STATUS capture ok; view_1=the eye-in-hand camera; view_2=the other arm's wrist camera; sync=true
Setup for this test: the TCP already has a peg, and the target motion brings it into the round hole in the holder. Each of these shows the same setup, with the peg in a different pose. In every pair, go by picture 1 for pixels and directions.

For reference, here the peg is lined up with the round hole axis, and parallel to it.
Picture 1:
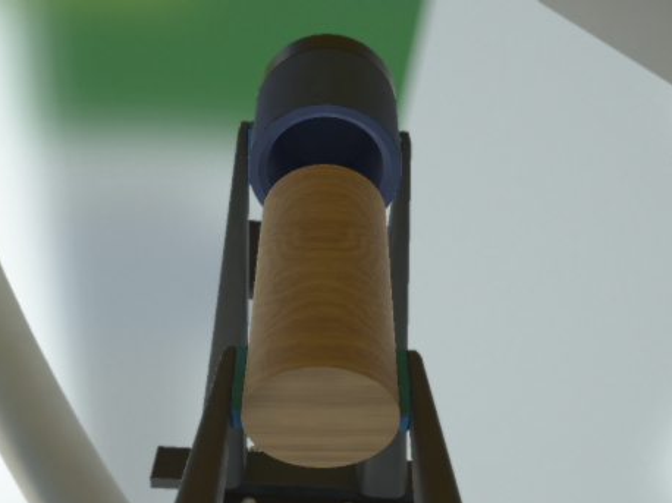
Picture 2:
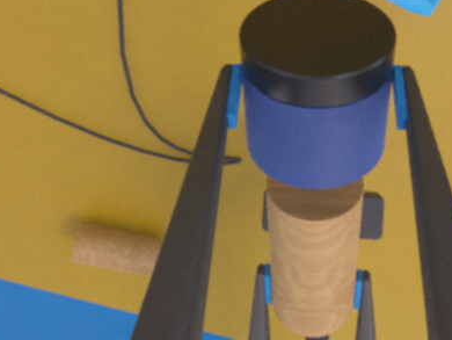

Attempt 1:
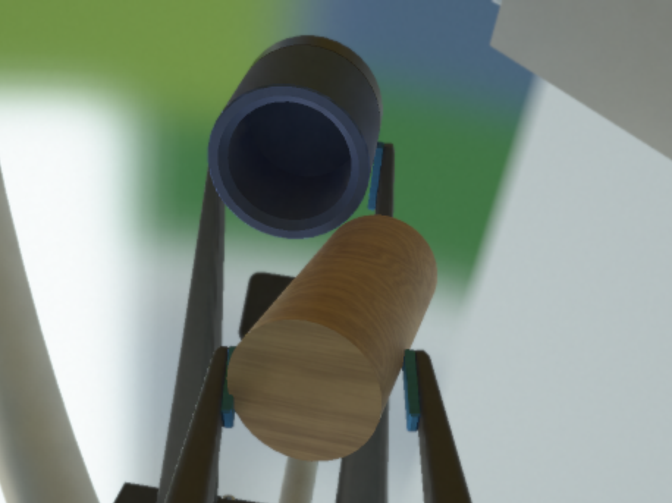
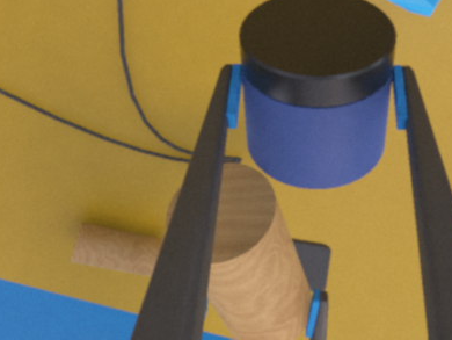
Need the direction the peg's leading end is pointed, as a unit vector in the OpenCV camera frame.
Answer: [0.30, -0.45, 0.84]

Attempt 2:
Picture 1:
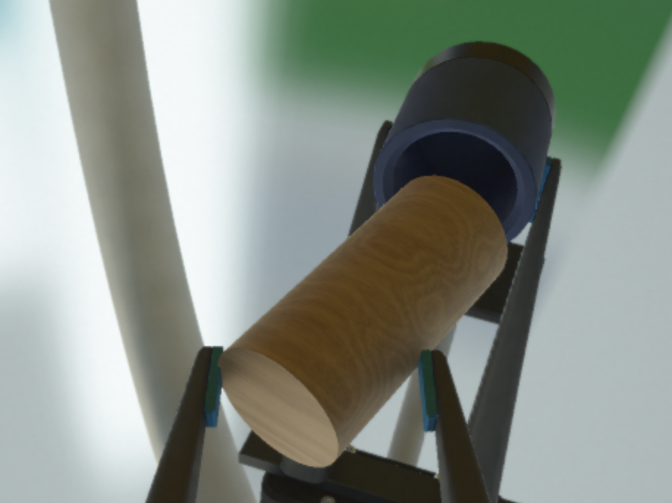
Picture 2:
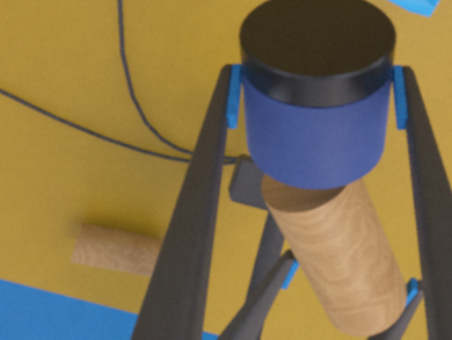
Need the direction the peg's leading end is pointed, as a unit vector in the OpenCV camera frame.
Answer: [0.61, -0.62, 0.49]

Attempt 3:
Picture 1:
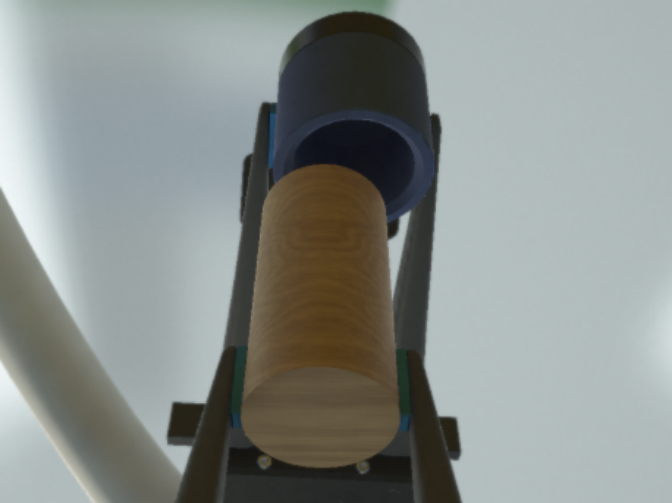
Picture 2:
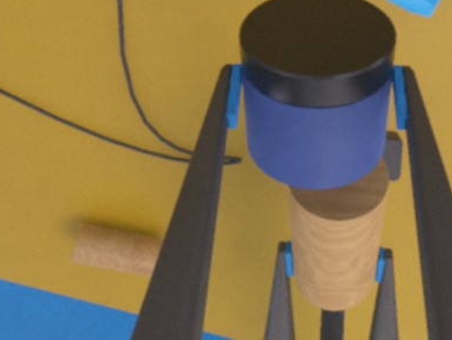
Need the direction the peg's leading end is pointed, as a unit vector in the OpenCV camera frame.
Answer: [0.03, -0.73, 0.68]

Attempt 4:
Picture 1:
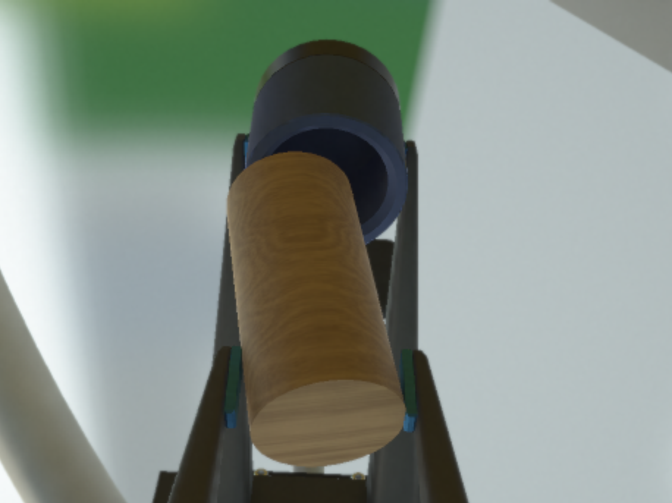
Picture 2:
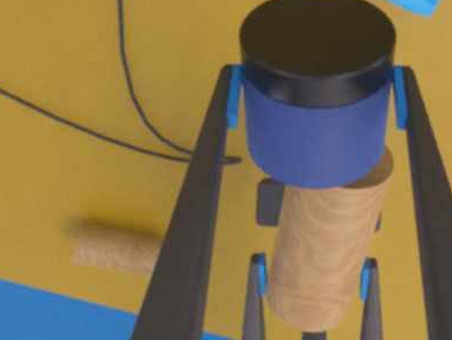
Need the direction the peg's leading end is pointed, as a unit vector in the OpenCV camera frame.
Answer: [-0.13, -0.79, 0.59]

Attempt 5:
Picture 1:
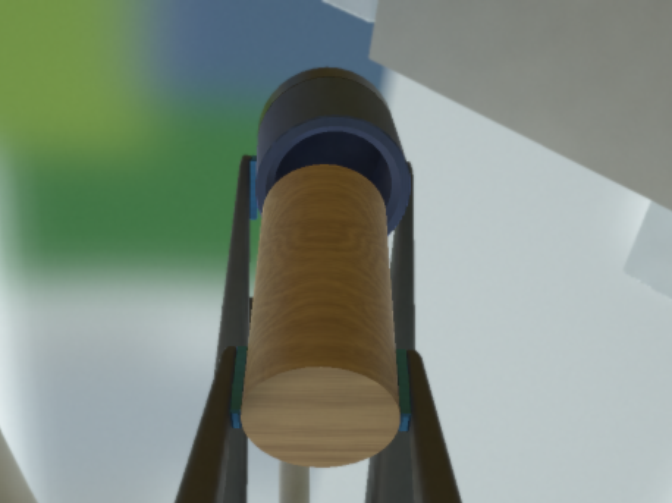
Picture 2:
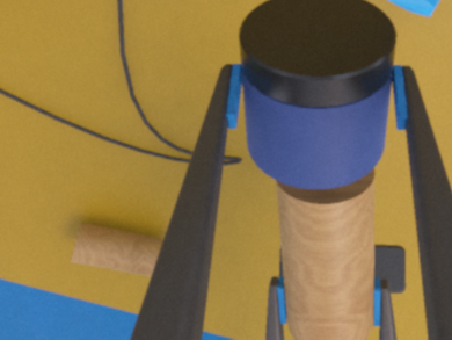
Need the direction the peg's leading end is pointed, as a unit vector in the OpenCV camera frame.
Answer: [0.03, -0.73, 0.68]
